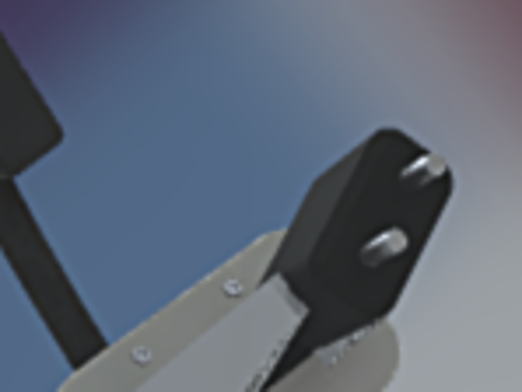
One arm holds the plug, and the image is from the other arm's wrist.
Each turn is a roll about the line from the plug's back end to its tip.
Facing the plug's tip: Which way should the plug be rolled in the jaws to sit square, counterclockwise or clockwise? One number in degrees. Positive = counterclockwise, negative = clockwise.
-23

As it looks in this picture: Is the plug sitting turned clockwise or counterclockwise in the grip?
Counterclockwise
